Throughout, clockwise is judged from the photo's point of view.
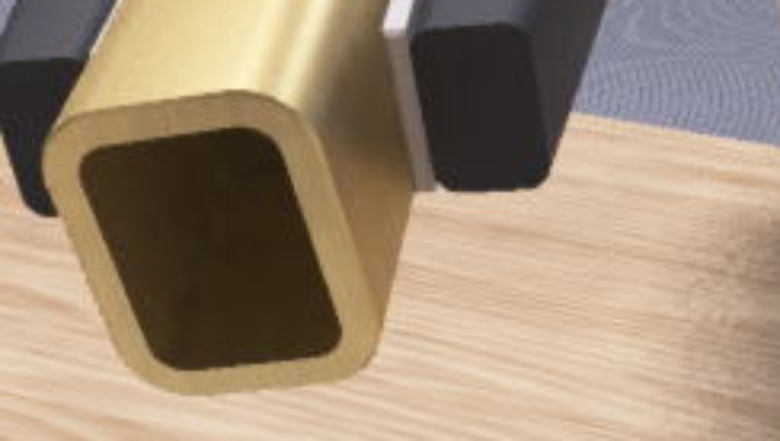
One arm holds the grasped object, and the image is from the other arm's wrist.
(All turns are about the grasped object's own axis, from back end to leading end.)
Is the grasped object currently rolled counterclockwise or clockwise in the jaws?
counterclockwise
